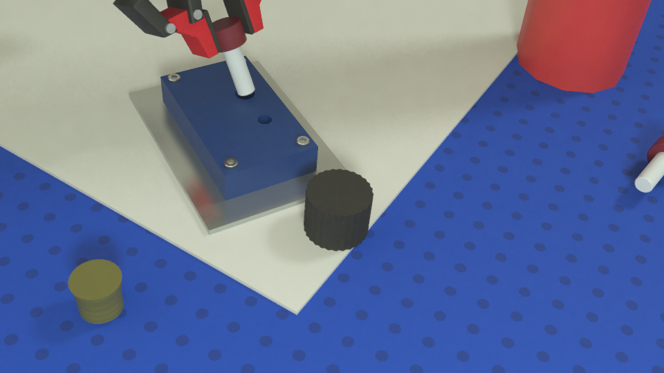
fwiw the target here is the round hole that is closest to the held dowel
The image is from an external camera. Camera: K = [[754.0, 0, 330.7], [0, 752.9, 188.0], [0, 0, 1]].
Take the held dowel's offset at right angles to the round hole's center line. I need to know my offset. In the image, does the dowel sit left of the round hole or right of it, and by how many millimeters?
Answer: Right of it, 1.0 mm
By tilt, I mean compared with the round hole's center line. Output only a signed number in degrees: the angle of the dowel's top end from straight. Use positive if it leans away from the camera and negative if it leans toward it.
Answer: 13
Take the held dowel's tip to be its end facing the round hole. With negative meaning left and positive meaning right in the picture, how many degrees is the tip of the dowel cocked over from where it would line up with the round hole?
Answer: 18°
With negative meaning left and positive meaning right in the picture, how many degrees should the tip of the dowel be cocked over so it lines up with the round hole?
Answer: -18°
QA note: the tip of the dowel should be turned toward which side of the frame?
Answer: Left
